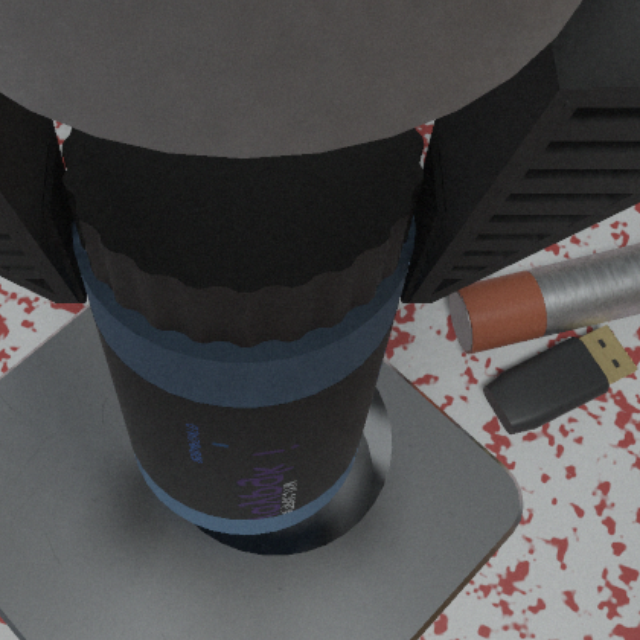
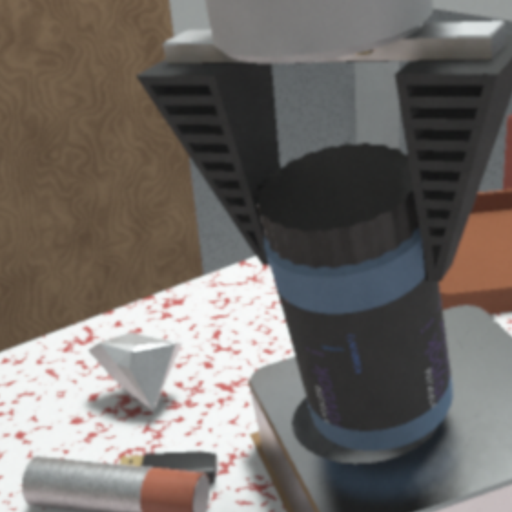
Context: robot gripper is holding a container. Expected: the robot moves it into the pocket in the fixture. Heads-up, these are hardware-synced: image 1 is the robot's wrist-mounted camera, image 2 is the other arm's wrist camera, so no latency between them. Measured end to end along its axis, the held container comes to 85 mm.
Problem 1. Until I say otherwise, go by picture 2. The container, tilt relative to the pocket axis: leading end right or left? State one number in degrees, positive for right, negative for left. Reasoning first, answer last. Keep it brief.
Leading end at (382, 402)
50 mm back along its center line: (357, 284)
If it were straight, that would be at (365, 271)
The difference has a component of 9.7 px left
At about 3.25 px/mm, that's 9.7 / 3.25 = 3.0 mm
Its back end leans asin(3.0 / 50) = 3° that way, so its leading end points right
=> 3
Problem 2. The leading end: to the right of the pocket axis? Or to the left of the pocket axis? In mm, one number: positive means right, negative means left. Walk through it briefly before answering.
Leading end at (382, 402), pocket at (366, 414)
Gap along the axis ≈ 6.2 mm
Pushed straight in, it lands at (383, 416)
Its miss has a component of 16.7 px right
Scale that way ≈ 2.89 px/mm
Offset = 16.7 / 2.89 = 5.8 mm
=> 5.8
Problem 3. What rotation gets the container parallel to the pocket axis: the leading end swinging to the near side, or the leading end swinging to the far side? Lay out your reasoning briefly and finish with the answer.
If it were straight, the container would be seen about 55° from end-on
It's seen about 47° from end-on
Its back end leans 55 - 47 = 8° to the near side, so its leading end points to the far side
=> Near side
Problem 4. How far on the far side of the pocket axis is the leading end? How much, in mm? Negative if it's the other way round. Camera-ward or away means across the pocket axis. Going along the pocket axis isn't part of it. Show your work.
Picture 2: leading end at (382, 402), pocket at (366, 414)
Picture 1: leading end at (245, 428), pocket at (273, 435)
Let g be the gap along the axis, d the offset away from picture 2's camera, and s the offset to the right in picture 2
s ≈ 5.8 mm
In picture 2 it looks 3.4 mm out along the axis: 0.81 g + 0.59 d - 0.01 s = 3.4
In picture 1 it looks 0.9 mm out along the axis: 0.29 g - 0.79 d - 0.54 s = 0.9
Solving: g = 6.3 mm, d = -2.8 mm
=> -2.8
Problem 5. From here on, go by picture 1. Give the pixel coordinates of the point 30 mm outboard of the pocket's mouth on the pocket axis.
(279, 390)
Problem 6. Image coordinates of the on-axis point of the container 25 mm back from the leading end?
(244, 371)
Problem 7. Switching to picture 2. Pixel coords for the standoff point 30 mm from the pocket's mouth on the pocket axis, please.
(356, 341)
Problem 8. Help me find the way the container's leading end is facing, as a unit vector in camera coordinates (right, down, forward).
[0.19, 0.73, 0.66]
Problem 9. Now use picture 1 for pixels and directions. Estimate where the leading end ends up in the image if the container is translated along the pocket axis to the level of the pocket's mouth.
(245, 436)
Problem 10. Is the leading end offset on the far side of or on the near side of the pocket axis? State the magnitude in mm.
Near side, 0.6 mm
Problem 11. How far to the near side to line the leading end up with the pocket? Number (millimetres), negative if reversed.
-0.6
